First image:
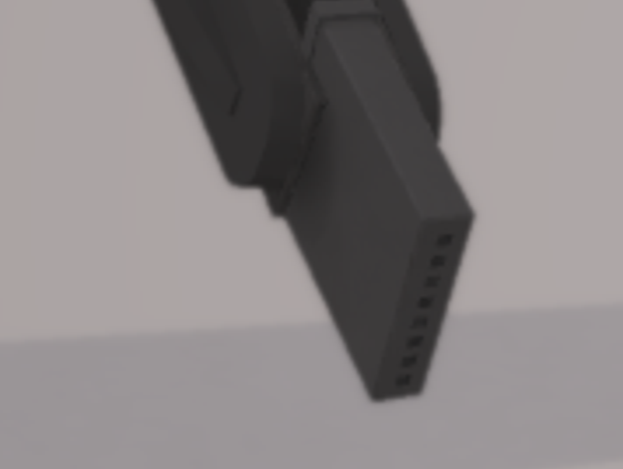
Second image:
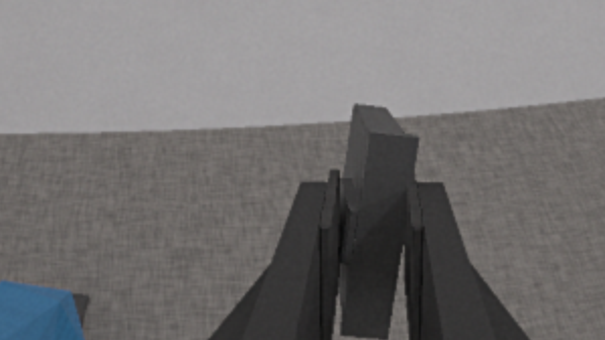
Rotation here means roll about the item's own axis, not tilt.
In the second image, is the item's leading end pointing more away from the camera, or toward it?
away
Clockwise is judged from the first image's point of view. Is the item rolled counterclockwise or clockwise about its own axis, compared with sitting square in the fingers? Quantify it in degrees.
counterclockwise, 7.8 degrees
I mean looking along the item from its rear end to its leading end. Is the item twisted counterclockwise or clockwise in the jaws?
clockwise
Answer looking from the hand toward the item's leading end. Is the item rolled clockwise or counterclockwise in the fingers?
clockwise
